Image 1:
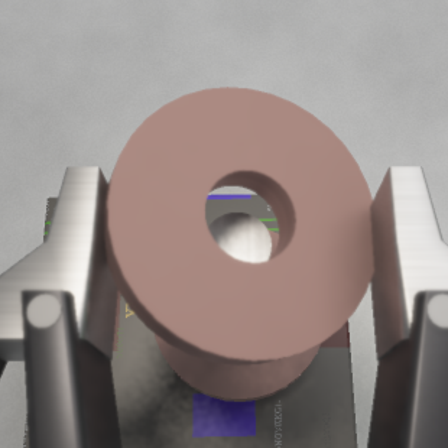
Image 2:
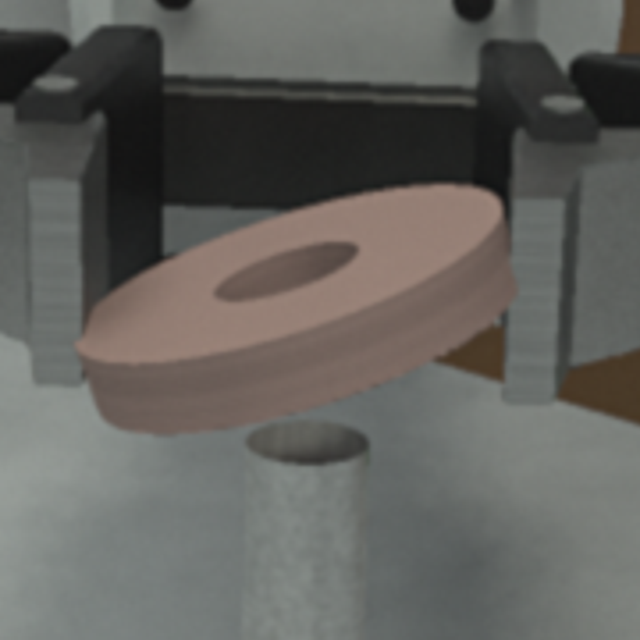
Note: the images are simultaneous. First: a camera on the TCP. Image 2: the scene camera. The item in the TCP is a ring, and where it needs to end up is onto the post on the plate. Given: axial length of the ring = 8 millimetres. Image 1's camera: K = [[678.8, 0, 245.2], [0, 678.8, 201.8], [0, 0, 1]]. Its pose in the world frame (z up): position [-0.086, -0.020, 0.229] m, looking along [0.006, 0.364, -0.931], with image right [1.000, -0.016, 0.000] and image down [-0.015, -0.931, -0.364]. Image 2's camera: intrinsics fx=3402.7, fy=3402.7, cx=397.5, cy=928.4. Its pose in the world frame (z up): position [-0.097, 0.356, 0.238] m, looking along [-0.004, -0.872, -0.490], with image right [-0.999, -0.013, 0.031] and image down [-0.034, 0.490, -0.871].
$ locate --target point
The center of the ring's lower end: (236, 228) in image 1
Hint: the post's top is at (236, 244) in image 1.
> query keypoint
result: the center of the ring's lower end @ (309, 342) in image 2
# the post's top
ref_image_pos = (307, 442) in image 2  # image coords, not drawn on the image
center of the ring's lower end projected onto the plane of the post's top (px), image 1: (237, 247)

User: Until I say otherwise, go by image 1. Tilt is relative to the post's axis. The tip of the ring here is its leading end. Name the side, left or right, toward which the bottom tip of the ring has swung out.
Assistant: left
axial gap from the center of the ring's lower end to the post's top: 10.8 mm
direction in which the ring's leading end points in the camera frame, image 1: [-0.32, 0.31, 0.89]
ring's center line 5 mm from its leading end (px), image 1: (245, 220)
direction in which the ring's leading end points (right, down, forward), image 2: [0.29, 0.85, 0.43]

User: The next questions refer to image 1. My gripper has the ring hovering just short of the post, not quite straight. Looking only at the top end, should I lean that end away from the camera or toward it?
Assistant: Away from the camera.

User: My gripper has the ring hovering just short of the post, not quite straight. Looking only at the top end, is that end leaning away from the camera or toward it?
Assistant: Toward the camera.
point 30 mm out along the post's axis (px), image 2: (313, 162)
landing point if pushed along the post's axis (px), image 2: (307, 440)
